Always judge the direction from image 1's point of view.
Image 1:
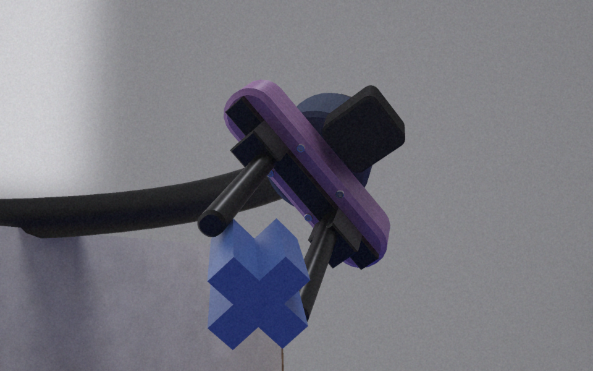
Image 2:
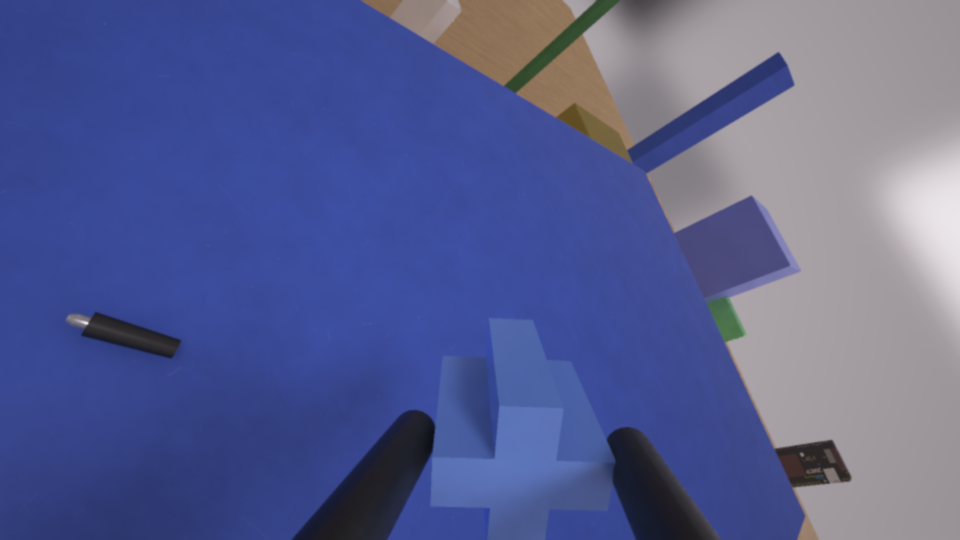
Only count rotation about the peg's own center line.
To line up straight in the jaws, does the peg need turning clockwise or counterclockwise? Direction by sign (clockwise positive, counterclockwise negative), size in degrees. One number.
3

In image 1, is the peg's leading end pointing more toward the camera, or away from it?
toward
